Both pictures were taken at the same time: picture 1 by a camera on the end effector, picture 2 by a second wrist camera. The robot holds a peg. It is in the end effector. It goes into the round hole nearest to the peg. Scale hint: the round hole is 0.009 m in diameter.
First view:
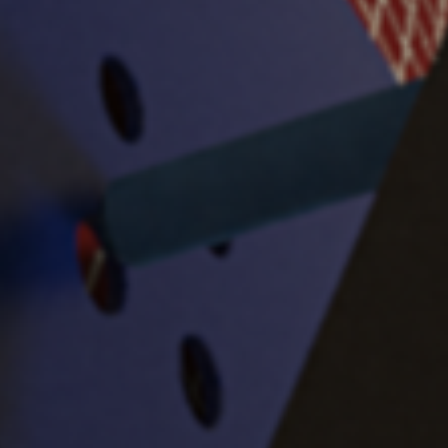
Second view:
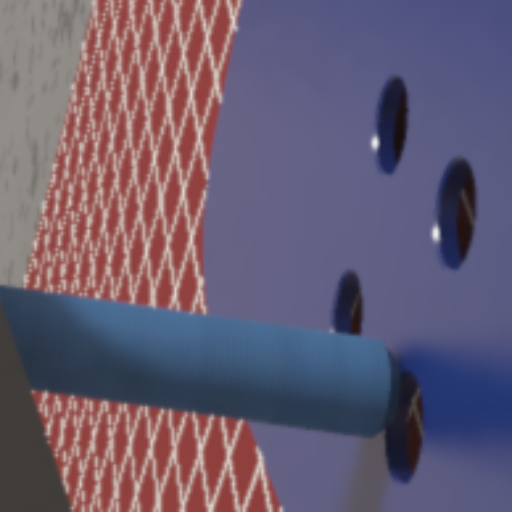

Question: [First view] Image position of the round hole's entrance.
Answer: (102, 264)

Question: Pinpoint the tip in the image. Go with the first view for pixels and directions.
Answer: (114, 227)

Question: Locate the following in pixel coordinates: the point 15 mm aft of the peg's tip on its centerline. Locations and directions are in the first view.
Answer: (260, 179)

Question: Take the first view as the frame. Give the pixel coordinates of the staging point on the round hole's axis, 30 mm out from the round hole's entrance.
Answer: (405, 168)

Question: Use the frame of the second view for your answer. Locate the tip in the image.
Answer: (388, 390)

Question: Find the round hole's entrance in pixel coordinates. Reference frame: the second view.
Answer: (403, 427)

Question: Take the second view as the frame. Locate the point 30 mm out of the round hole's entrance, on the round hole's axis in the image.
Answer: (54, 382)

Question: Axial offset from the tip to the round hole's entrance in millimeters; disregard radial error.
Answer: 0 mm

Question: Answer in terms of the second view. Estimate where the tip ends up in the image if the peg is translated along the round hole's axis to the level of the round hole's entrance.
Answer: (391, 390)

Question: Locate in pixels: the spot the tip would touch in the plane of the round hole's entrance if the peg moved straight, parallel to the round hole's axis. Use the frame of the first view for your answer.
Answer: (112, 227)

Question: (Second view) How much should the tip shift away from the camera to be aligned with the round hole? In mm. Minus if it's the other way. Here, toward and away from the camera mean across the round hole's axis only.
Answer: -4

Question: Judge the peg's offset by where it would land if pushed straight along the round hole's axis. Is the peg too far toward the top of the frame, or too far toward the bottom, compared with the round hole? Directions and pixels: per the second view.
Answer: Too far toward the top

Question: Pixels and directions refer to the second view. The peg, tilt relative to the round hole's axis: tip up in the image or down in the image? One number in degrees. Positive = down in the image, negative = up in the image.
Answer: 1
